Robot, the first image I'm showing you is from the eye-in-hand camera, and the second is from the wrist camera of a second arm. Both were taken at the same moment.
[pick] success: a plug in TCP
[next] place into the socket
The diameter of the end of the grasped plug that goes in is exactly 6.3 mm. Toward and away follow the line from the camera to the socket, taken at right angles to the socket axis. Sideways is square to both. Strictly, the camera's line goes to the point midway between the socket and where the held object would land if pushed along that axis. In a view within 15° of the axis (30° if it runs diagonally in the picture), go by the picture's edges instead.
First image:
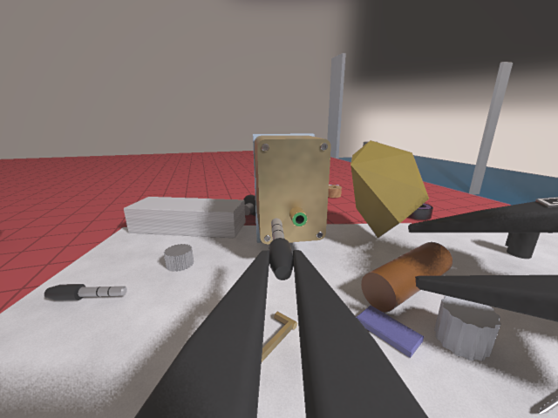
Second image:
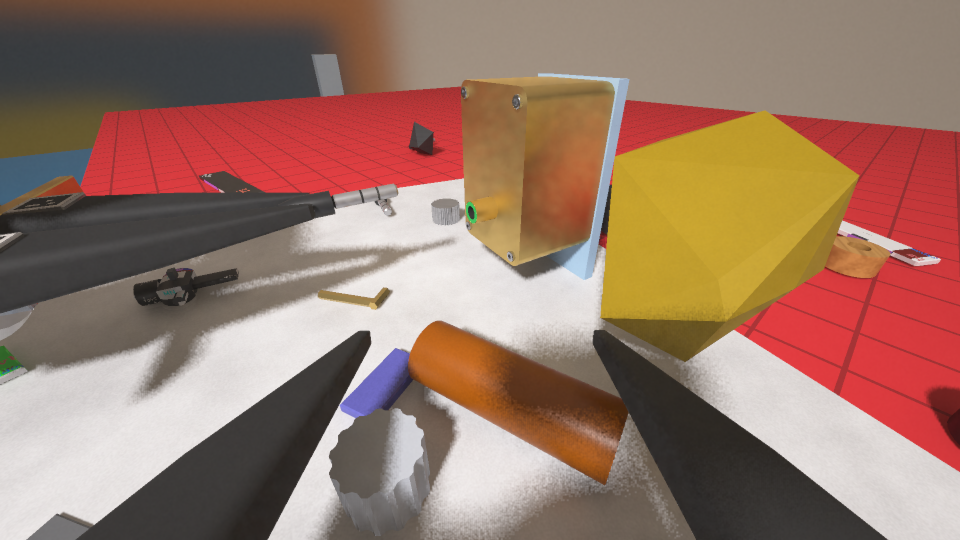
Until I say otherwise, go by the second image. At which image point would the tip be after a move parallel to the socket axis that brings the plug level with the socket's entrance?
[450, 179]
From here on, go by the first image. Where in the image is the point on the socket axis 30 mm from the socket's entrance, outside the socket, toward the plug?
[310, 237]
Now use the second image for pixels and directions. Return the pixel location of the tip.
[396, 189]
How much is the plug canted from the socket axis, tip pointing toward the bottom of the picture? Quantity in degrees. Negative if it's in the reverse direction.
0
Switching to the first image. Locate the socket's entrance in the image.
[299, 219]
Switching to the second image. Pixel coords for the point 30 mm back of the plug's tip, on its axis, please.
[332, 202]
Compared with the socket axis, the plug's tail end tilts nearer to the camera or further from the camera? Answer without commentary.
further
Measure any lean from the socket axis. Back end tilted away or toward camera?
away
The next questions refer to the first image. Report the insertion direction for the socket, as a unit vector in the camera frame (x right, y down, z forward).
[-0.16, -0.31, 0.94]
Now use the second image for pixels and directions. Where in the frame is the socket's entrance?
[471, 212]
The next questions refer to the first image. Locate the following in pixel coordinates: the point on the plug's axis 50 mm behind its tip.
[283, 272]
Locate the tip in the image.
[276, 222]
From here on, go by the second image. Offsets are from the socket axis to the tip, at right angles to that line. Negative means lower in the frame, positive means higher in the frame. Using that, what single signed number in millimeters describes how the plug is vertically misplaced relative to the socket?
+18.3 mm
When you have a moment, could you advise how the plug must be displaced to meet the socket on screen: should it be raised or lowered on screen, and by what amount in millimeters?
Lowered, 18.3 mm
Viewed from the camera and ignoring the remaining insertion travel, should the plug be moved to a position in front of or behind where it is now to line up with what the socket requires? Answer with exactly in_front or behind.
in_front
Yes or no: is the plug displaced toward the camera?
No
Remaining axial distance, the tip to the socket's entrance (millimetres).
29.3 mm
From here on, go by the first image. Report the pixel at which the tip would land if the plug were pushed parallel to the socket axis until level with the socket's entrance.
[271, 206]
